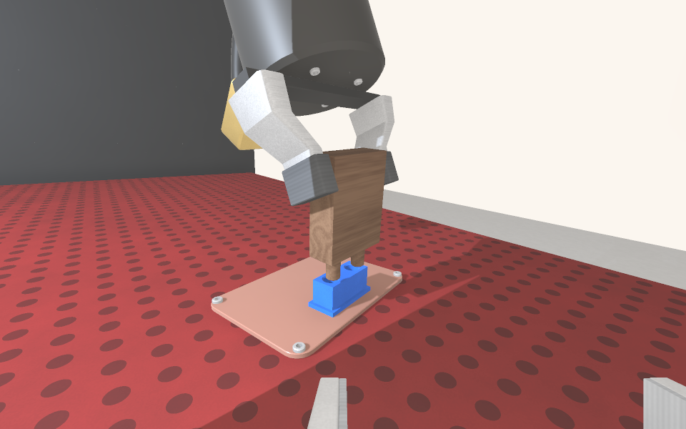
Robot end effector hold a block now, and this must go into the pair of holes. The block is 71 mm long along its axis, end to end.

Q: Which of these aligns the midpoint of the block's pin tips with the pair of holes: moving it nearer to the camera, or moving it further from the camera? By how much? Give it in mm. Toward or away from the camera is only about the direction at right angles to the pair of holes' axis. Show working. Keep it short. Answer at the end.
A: Tip at x=345, y=270, pair of holes at x=341, y=272
Gap along the axis ≈ 6.2 mm
Pushed straight in, it lands at x=345, y=279
Its miss has a component of 7.1 px nearer to the camera
Scale that way ≈ 0.71 px/mm
Offset = 7.1 / 0.71 = 10.0 mm
=> Further, 10.0 mm
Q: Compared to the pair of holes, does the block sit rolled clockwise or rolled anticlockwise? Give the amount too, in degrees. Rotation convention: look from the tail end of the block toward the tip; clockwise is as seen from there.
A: Clockwise, 4°
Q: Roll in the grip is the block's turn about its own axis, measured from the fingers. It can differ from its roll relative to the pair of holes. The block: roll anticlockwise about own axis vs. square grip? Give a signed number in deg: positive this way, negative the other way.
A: 0
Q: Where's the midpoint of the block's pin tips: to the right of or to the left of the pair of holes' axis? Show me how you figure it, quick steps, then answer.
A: Tip at x=345, y=270, pair of holes at x=341, y=272
Gap along the axis ≈ 6.2 mm
Pushed straight in, it lands at x=345, y=279
Its miss has a component of 3.8 px to the right
Scale that way ≈ 1.59 px/mm
Offset = 3.8 / 1.59 = 2.4 mm
=> Right
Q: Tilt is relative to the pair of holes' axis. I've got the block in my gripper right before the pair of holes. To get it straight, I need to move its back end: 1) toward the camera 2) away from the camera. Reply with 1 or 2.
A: 2
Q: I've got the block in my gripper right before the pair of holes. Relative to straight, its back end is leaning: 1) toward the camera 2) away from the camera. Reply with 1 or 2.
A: 1
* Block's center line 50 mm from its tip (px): x=349, y=190
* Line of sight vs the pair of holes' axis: 65°
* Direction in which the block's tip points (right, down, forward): [-0.04, 0.95, 0.32]
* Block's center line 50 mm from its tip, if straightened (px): x=348, y=189
